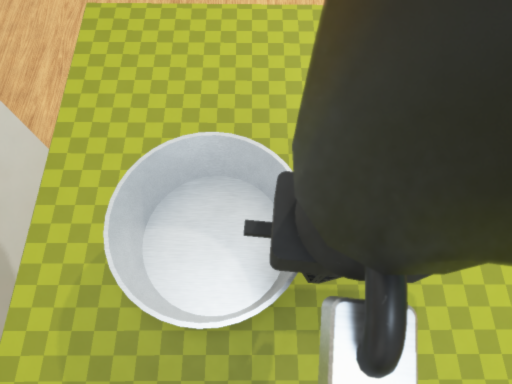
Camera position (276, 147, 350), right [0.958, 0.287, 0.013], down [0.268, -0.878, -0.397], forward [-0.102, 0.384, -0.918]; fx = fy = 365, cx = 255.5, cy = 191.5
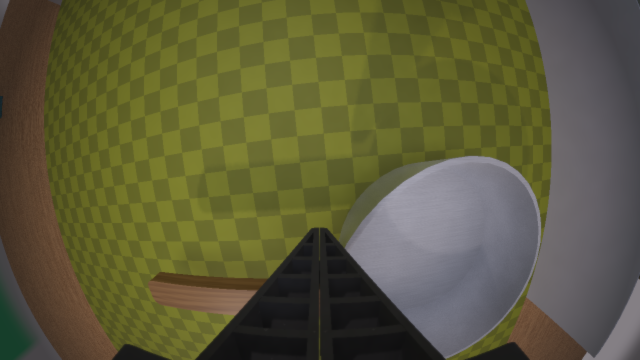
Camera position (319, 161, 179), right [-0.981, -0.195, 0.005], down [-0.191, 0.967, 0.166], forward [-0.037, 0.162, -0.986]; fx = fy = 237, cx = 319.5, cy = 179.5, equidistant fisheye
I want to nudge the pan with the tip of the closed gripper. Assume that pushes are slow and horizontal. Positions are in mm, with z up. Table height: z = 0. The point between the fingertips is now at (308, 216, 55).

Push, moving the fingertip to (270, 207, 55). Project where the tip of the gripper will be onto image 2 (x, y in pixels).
(386, 238)

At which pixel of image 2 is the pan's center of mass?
(423, 259)

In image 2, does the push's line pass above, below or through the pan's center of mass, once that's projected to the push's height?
Above it

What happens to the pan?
It slides, and turns clockwise by about 10° (seen from above).

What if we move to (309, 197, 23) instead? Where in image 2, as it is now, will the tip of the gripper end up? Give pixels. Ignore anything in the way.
(323, 196)

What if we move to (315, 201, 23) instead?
(312, 200)

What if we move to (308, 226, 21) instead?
(316, 234)

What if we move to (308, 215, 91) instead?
(319, 275)

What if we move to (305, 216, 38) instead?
(324, 232)

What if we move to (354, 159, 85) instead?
(236, 122)
